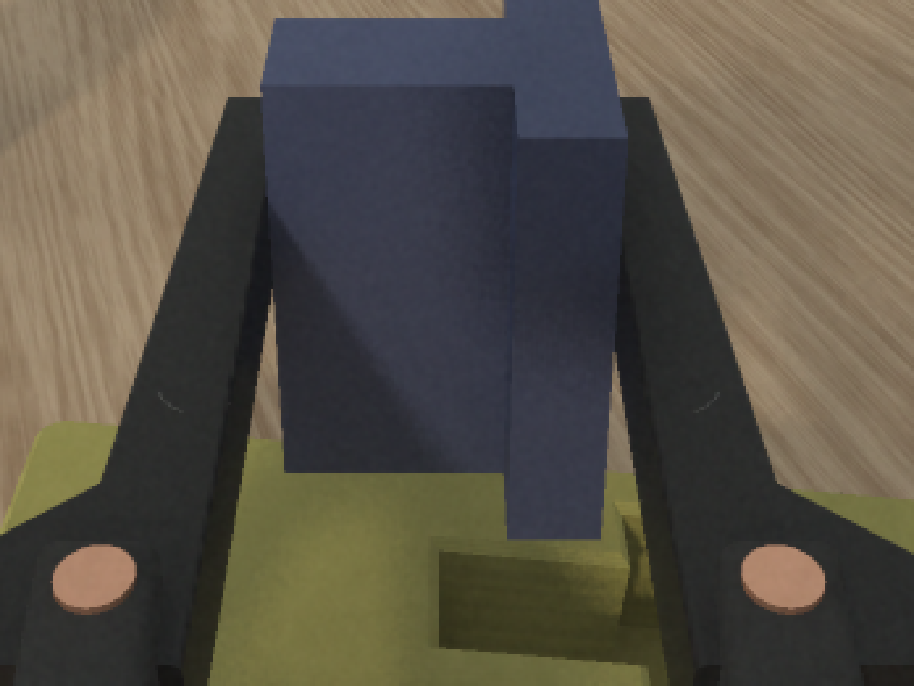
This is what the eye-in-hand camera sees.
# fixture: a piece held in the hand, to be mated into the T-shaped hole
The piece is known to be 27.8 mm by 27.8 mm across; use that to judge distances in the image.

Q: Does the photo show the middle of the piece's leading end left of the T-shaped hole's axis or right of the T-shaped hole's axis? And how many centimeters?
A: 1.68 cm left
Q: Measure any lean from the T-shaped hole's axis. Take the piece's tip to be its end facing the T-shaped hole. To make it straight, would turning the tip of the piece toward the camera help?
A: Yes
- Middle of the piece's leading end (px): [438, 429]
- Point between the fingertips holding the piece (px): [438, 142]
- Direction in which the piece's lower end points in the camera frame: [0.00, 0.88, 0.47]
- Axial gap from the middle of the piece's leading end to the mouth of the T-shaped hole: 1.77 cm
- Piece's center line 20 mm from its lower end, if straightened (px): [465, 245]
